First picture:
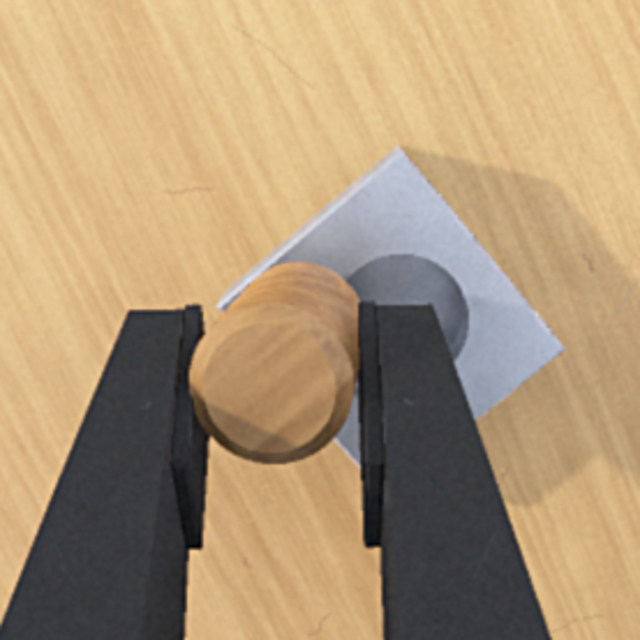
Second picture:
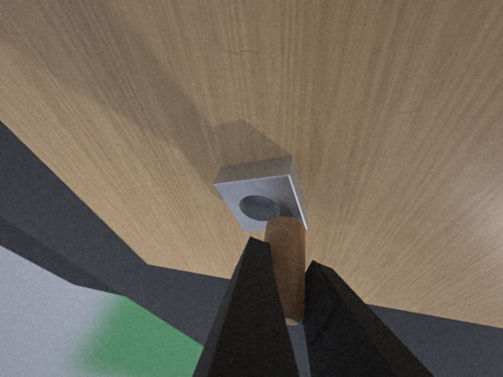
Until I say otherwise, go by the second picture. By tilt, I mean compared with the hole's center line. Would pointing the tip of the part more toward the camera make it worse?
Yes
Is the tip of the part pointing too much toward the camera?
Yes
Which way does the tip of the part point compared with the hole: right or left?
Left
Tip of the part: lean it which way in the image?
Right
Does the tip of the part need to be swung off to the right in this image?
Yes.
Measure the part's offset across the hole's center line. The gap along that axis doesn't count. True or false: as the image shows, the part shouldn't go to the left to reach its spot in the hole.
False
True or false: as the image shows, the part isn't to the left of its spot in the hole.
True
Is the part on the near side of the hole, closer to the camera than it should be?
No
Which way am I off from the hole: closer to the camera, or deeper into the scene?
Deeper into the scene.
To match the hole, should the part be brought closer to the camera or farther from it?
Closer
